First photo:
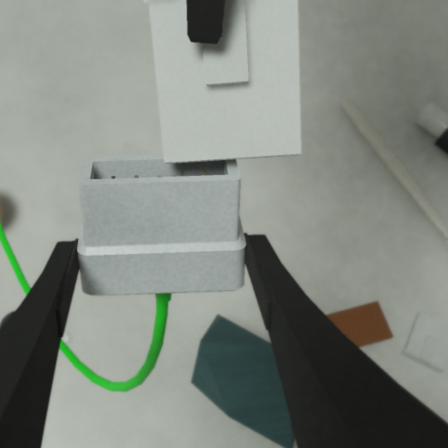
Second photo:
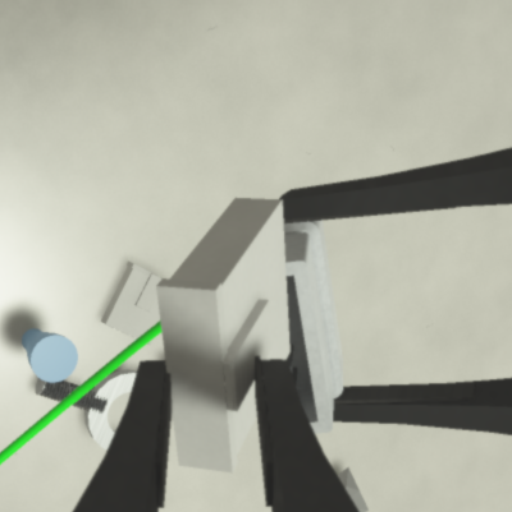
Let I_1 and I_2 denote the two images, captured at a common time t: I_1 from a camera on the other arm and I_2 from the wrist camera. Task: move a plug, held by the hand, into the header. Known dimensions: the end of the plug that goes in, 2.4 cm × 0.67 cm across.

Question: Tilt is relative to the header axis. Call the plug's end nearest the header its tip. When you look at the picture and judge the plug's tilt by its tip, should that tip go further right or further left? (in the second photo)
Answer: The tip should go further left.
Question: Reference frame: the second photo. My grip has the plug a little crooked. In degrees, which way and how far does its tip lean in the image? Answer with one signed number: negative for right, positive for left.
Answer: -10°
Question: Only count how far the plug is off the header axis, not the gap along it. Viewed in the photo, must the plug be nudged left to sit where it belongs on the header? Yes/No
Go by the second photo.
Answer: No
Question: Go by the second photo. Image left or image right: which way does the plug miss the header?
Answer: Image left
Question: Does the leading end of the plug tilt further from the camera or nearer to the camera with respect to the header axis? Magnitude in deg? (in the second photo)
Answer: Nearer, 8 degrees
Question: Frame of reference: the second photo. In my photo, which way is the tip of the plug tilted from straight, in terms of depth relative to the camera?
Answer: Toward the camera
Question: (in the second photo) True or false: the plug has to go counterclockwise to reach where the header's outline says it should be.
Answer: True.
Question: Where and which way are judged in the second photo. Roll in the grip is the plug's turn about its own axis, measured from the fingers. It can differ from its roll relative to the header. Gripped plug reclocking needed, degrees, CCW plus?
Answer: -5°
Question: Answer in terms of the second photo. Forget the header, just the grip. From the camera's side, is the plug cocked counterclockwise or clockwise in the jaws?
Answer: counterclockwise
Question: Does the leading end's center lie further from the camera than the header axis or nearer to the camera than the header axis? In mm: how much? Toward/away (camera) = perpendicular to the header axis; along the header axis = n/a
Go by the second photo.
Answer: Nearer, 12.5 mm
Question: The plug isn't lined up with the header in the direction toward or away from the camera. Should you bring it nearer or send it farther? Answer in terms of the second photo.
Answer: Farther
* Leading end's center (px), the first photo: [232, 155]
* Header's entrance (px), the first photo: [159, 167]
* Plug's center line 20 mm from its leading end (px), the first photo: [225, 40]
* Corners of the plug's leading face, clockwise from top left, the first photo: [168, 155], [298, 146], [301, 155], [164, 164]
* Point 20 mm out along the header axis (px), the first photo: [155, 58]
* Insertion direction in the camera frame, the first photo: [0.02, 0.85, 0.53]
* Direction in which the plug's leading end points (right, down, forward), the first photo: [0.09, 0.94, 0.34]
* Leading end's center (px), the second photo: [264, 276]
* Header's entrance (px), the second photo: [282, 353]
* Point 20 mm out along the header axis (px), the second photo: [273, 418]
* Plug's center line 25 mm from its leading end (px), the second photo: [207, 365]
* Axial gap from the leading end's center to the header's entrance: 1.8 mm
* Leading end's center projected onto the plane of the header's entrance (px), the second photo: [265, 272]
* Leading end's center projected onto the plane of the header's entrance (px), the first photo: [231, 164]
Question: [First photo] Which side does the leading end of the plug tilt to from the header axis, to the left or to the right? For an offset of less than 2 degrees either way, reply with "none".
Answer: Right
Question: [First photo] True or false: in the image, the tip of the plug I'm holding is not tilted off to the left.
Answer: True
